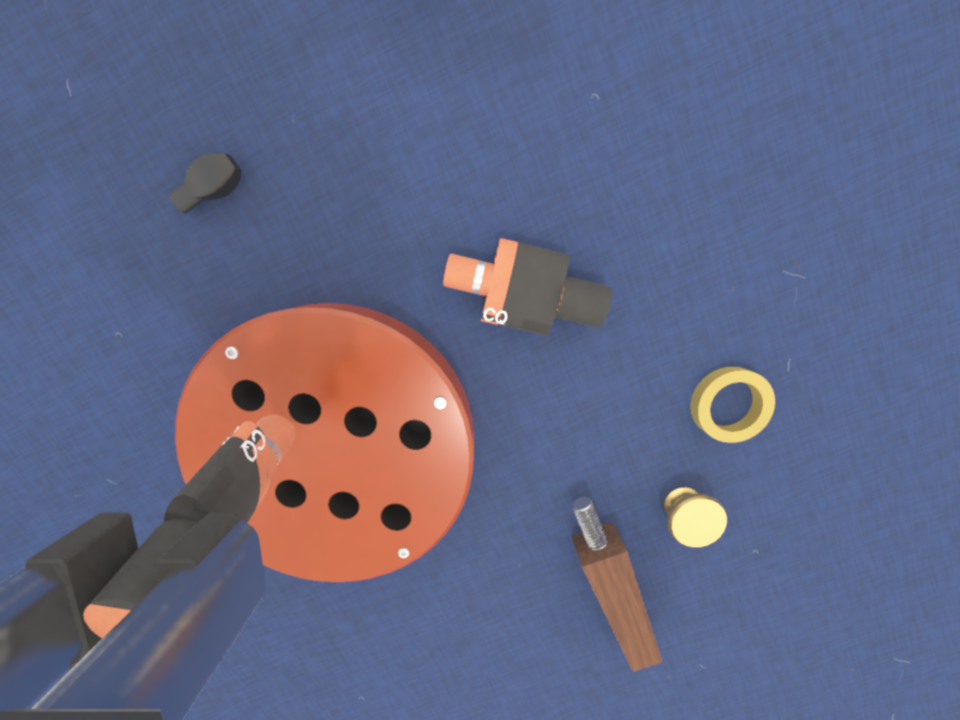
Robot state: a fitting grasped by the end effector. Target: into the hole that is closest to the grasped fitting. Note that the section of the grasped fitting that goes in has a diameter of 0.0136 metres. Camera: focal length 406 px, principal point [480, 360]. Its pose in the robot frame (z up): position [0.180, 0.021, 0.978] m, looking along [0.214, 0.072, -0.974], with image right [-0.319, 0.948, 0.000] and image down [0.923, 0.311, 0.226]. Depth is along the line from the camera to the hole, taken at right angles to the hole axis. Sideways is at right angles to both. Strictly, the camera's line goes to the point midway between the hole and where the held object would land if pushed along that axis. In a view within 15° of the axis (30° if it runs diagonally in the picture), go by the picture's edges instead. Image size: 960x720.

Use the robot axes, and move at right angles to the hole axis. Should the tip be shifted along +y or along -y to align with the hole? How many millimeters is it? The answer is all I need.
0.4 mm -y

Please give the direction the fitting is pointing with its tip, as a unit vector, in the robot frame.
[-0.23, -0.07, -0.97]

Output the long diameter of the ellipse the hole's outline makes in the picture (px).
34

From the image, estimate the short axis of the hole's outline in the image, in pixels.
30

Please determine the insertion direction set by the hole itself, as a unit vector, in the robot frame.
[0.00, 0.00, -1.00]

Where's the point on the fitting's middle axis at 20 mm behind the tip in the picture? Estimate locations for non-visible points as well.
[248, 468]

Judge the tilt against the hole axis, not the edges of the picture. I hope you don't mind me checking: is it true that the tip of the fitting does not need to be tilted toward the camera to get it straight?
Yes

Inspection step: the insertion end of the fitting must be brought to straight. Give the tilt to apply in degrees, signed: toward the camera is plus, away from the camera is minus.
-9.1°

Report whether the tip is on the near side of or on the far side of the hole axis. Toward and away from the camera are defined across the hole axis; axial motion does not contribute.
near side

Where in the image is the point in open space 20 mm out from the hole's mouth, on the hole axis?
[282, 427]

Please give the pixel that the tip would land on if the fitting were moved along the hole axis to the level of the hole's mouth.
[306, 405]

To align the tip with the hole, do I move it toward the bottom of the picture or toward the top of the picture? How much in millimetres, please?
0.5 mm down

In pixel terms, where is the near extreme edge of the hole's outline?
[316, 399]

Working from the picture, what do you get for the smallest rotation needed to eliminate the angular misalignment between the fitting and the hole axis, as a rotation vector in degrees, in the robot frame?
[4, -13, 0]

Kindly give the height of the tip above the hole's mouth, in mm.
25.3

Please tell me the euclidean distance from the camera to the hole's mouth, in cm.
18.7 cm

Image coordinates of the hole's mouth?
[304, 409]

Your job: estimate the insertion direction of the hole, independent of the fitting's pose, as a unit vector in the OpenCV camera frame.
[0.00, -0.23, 0.97]

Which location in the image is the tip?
[277, 429]

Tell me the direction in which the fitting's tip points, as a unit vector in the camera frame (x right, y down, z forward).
[0.01, -0.45, 0.89]
